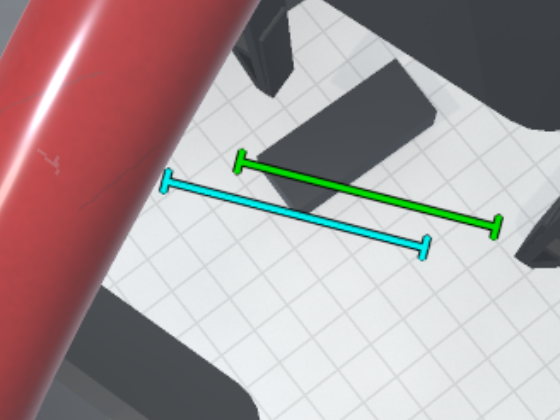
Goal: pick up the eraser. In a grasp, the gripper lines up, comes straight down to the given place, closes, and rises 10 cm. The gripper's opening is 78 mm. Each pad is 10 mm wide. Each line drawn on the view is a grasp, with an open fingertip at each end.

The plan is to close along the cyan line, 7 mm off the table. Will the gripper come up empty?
Yes.
